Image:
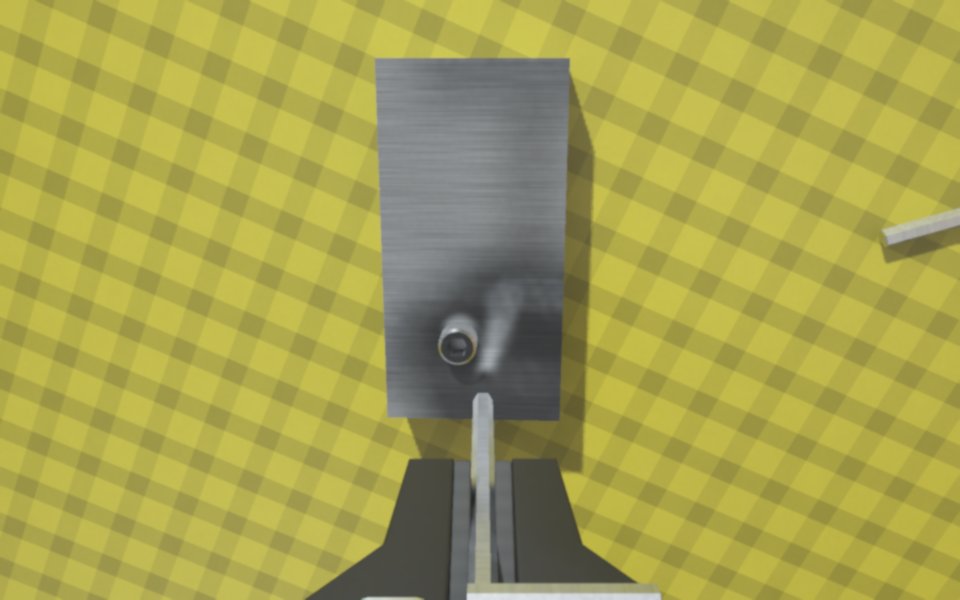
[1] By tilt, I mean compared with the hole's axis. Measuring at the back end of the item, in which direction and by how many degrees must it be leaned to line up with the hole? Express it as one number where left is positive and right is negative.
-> +3°

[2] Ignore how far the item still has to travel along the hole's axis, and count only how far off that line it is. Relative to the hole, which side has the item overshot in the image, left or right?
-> Right

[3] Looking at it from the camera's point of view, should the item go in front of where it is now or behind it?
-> front

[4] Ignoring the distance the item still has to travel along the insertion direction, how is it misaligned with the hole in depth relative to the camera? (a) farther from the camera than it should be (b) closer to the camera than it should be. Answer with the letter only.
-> a
